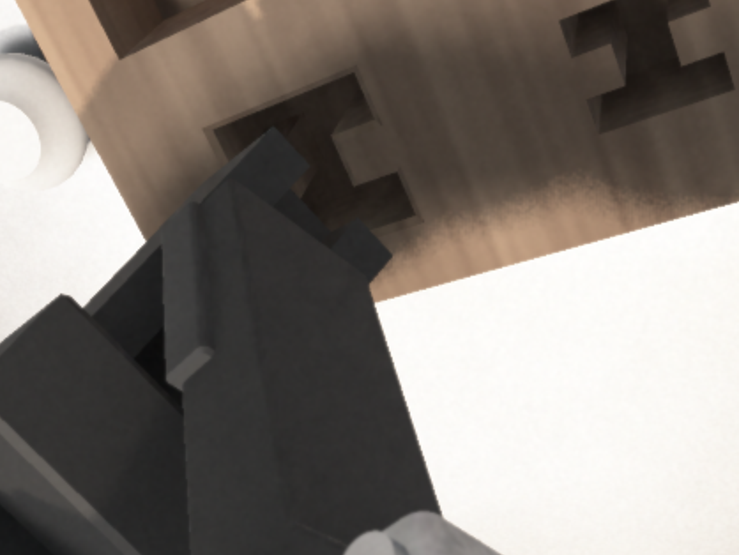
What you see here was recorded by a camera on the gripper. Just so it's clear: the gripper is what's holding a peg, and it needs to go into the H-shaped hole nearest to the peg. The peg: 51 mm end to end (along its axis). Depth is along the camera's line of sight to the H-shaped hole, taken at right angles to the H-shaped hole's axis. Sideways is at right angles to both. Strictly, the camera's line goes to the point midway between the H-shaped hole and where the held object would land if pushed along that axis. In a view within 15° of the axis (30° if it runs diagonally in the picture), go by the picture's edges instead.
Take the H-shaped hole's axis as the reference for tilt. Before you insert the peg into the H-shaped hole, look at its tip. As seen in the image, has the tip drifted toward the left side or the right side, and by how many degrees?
The right side, 11 degrees
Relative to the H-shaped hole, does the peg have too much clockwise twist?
No.
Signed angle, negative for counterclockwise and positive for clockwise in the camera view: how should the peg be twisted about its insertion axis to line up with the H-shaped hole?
20°
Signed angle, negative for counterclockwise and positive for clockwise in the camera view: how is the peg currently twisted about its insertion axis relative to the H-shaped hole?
-20°
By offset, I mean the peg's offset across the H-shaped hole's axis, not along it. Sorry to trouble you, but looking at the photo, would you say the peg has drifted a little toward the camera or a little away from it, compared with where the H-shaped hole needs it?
toward
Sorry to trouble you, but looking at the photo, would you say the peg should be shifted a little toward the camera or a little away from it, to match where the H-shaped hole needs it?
away
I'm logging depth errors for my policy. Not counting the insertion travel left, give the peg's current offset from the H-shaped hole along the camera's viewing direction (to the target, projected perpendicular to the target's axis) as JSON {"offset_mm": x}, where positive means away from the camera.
{"offset_mm": -1}
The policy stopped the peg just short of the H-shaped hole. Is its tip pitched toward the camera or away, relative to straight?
Its tip is pitched toward the camera.
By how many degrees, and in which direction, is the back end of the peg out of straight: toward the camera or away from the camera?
28°, away from the camera
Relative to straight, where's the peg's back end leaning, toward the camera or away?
It's leaning away from the camera.
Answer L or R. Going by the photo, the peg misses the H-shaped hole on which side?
R
